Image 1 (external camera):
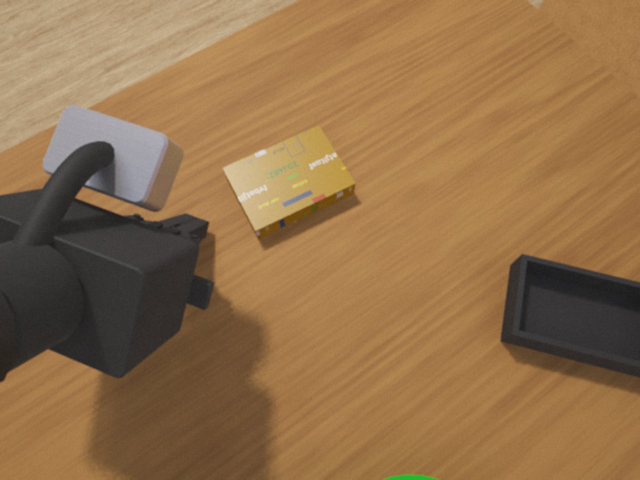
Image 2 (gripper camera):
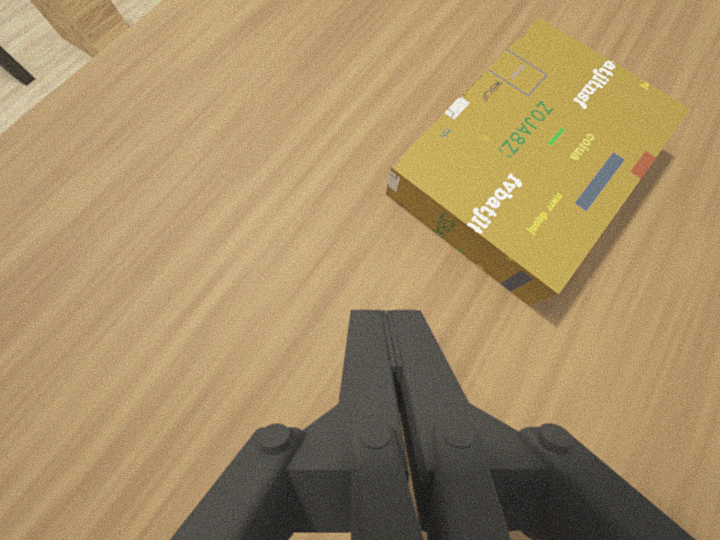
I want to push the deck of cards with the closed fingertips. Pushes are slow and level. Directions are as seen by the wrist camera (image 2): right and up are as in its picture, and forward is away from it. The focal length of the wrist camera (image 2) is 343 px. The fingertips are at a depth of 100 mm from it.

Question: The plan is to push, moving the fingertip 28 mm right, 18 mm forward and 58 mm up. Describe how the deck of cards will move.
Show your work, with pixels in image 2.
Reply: The push goes from (385, 330) to (463, 154).
In image 2, it goes mostly up.
The center of mass is at (533, 152).
The push's line passes left of the center of mass.
Pushing up, left of the center of mass, turns it clockwise.
Answer: It slides, and turns clockwise by about 20° (seen from above).
